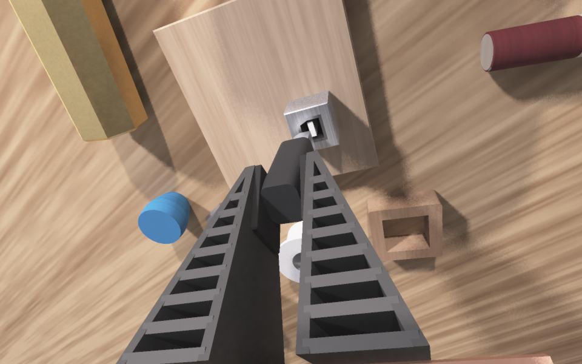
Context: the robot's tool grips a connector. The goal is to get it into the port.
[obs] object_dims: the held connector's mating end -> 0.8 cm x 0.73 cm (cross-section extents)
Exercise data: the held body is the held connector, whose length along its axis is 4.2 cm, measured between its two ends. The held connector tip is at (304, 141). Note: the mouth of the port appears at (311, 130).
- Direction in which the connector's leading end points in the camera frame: [0.18, -0.55, 0.82]
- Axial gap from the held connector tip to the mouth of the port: 2.8 mm
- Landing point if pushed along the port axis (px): (304, 138)

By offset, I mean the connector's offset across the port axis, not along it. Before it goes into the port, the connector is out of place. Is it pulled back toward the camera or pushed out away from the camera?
Pushed out

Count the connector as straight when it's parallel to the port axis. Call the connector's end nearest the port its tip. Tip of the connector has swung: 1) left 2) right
2

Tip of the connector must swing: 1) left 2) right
1

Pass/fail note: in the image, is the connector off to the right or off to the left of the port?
Off to the left

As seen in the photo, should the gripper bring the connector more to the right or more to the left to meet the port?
It should bring it more to the right.

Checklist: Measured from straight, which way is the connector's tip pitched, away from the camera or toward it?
The tip is pitched 2° toward the camera.

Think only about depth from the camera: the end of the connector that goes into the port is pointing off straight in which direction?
Toward the camera
